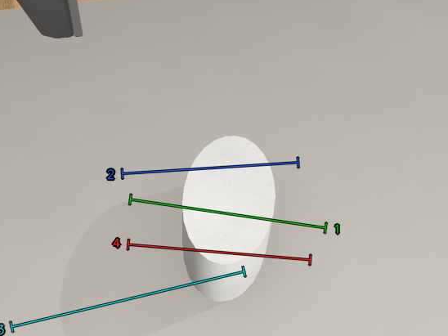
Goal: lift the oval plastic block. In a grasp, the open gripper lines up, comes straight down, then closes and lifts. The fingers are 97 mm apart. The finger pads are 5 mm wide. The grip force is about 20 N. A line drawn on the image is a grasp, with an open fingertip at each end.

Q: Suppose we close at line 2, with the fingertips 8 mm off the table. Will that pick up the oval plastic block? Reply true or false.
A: false
